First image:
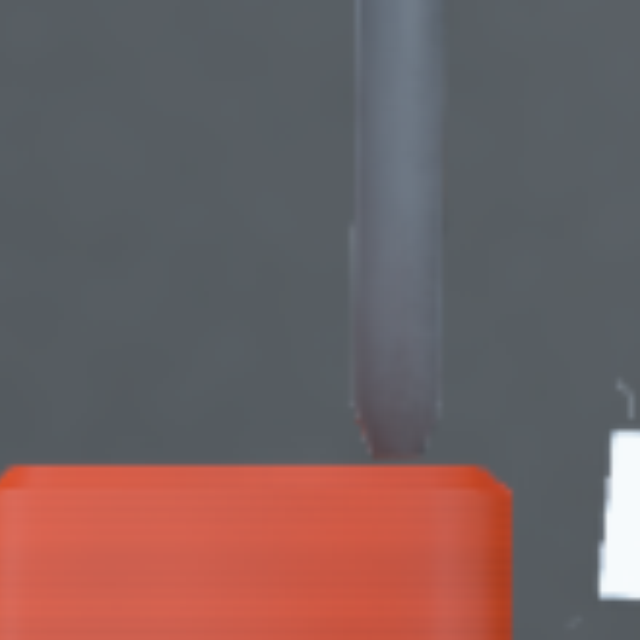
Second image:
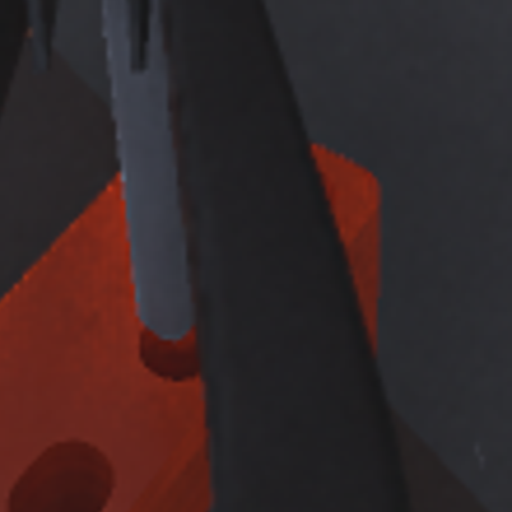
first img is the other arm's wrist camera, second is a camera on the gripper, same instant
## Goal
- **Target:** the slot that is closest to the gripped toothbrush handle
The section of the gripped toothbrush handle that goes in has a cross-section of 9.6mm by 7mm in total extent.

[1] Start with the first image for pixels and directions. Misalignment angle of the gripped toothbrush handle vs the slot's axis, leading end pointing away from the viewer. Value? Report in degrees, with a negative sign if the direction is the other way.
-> 3

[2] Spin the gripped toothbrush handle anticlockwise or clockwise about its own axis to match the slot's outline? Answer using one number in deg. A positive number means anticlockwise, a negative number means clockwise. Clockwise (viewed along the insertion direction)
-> -4
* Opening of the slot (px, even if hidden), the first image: [397, 514]
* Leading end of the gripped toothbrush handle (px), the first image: [396, 454]
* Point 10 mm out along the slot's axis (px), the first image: [398, 387]
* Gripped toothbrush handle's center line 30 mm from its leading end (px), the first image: [399, 72]
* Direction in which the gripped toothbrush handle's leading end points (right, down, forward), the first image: [0.00, 1.00, -0.06]
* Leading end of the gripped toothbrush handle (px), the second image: [176, 318]
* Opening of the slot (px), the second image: [186, 334]
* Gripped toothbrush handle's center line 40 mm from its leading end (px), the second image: [151, 64]
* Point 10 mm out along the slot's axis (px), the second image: [184, 273]
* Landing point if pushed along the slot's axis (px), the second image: [177, 345]
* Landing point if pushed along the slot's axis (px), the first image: [396, 513]
